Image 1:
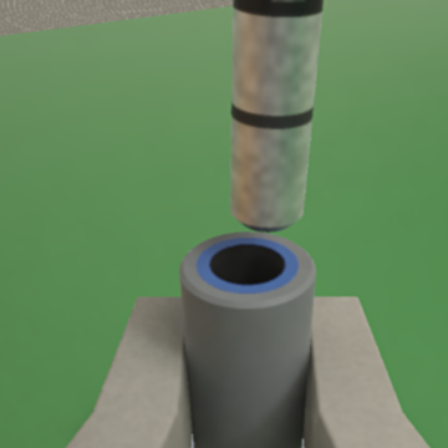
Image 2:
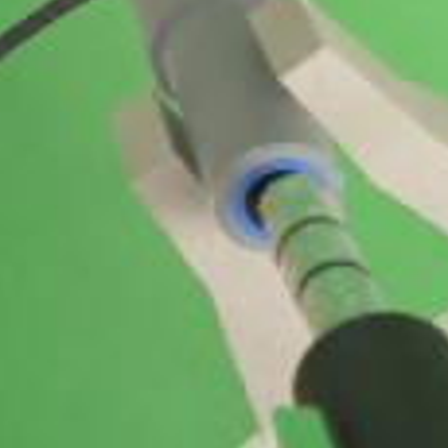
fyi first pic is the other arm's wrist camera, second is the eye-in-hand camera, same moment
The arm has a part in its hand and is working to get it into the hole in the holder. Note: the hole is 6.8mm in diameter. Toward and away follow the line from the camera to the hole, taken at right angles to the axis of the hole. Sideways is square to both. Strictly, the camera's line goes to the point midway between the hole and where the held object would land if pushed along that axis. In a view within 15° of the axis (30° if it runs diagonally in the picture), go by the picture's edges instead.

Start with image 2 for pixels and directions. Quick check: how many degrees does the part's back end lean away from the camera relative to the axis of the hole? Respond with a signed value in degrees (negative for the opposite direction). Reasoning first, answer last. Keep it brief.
If it were straight, the part would be seen about 34° from end-on
It's seen about 31° from end-on
Its back end leans 34 - 31 = 3° nearer to the camera, so its tip points further from the camera
Answer: -3
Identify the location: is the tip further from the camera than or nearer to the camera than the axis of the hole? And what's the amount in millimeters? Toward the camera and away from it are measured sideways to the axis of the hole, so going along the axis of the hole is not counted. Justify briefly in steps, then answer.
Image 2: tip at [293, 200], hole at [280, 200]
Image 1: tip at [265, 220], hole at [247, 264]
Let g be the gap along the axis, d the offset away from image 2's camera, and s the offset to the right in image 2
s ≈ 1.1 mm
In image 2 it looks 0.3 mm out along the axis: 0.55 g + 0.83 d = 0.3
In image 1 it looks 3.8 mm out along the axis: 0.84 g - 0.51 d - 0.16 s = 3.8
Solving: g = 3.5 mm, d = -2.0 mm
Answer: 2.0 mm nearer
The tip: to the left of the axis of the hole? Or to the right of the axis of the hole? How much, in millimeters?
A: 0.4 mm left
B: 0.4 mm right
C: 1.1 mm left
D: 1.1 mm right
D
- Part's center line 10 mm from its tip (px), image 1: [272, 101]
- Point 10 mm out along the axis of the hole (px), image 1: [247, 155]
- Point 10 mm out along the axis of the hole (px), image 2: [303, 259]
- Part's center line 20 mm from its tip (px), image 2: [346, 315]
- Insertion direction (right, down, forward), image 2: [0.02, -0.46, 0.89]
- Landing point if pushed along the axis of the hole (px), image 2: [285, 180]
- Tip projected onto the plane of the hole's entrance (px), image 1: [265, 255]
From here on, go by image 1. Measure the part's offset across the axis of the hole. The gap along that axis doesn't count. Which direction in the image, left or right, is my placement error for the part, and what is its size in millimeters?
Right, 1.6 mm
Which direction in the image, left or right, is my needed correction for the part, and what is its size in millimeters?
Left, 1.6 mm
